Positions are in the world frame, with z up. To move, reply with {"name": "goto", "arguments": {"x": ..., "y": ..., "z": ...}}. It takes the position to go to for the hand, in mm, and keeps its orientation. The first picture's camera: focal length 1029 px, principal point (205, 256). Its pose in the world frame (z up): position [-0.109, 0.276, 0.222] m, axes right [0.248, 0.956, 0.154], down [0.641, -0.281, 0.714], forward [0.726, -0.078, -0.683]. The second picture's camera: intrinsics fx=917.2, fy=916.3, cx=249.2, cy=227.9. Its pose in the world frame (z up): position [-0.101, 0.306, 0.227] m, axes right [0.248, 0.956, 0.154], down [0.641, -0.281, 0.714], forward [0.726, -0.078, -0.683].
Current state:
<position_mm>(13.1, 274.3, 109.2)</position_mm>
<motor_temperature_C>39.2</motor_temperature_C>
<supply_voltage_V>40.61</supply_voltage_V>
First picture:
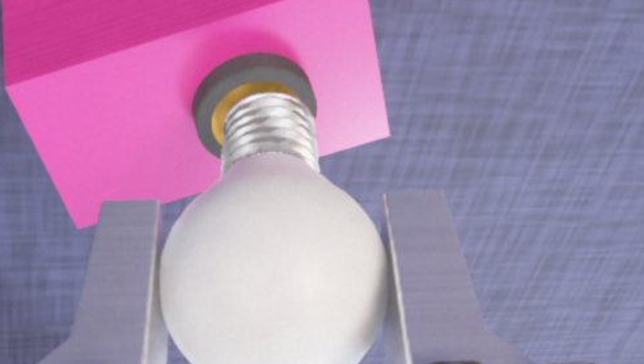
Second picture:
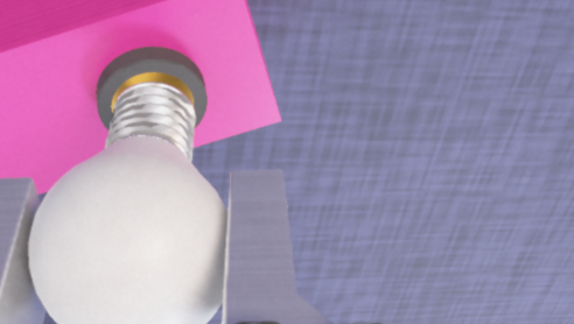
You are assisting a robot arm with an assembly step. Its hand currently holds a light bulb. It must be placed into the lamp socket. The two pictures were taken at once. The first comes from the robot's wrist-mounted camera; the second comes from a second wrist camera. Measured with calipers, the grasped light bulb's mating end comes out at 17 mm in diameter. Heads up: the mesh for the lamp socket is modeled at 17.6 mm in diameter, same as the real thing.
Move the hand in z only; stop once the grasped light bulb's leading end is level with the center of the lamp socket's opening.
{"name": "goto", "arguments": {"x": 13.1, "y": 274.3, "z": 99.2}}

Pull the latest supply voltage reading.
40.61 V

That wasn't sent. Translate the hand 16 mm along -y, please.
{"name": "goto", "arguments": {"x": 13.1, "y": 258.3, "z": 109.2}}
